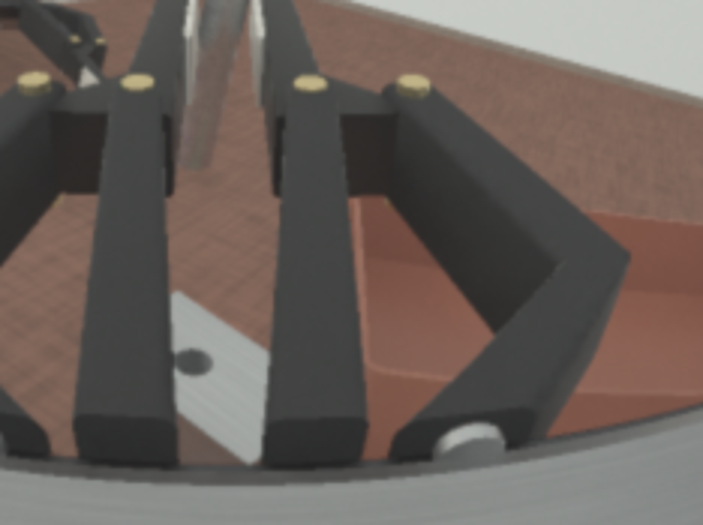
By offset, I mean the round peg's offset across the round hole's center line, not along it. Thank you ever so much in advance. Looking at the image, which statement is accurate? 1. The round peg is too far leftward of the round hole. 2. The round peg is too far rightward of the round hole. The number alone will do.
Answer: 1

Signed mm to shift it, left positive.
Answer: -7 mm

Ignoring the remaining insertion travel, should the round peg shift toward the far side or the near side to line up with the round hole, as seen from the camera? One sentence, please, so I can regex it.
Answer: It should shift toward the far side.

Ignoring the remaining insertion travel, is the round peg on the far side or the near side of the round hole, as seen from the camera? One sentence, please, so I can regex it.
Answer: It is on the near side.

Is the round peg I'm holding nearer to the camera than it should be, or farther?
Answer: It's nearer than it should be.

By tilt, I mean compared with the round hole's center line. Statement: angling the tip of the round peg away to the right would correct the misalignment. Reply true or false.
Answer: true

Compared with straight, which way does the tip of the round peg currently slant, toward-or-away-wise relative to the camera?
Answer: Away from the camera

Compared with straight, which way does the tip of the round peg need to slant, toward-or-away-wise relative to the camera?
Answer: Toward the camera
